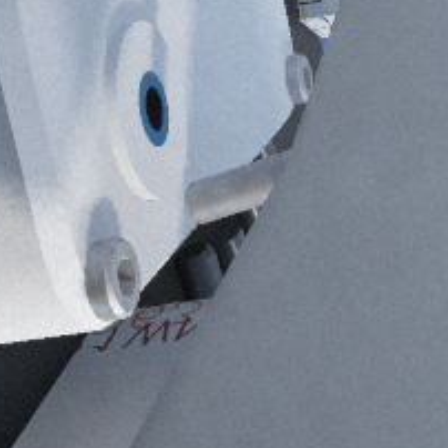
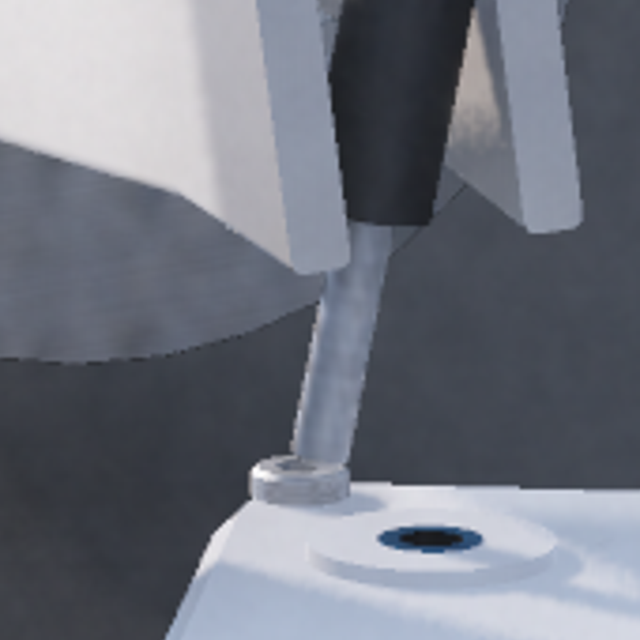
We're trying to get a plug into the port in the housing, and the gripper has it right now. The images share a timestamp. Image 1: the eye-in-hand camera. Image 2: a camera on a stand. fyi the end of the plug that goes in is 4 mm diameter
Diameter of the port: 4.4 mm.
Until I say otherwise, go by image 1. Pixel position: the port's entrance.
(154, 108)

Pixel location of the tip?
(191, 204)

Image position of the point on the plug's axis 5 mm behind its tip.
(241, 188)

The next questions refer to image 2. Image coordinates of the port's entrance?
(430, 539)

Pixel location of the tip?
(317, 463)

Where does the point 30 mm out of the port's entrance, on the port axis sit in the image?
(434, 104)

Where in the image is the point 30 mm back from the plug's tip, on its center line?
(401, 38)

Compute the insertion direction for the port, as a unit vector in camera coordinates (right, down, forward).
[-0.03, 0.96, 0.26]

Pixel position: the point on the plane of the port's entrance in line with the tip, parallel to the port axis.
(317, 515)

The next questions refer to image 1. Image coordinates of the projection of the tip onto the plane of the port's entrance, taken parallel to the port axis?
(152, 210)

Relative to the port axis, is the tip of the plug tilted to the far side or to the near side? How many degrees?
Far side, 5 deg

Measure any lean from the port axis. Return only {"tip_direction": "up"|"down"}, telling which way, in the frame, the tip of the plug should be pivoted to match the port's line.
{"tip_direction": "up"}

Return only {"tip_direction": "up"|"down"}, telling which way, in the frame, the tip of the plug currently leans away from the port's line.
{"tip_direction": "down"}

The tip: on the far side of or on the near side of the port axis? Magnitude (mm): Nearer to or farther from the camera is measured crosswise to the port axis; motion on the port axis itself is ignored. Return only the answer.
Near side, 3 mm

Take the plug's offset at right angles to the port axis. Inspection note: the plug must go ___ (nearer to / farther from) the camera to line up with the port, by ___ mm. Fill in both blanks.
Farther from, 3 mm
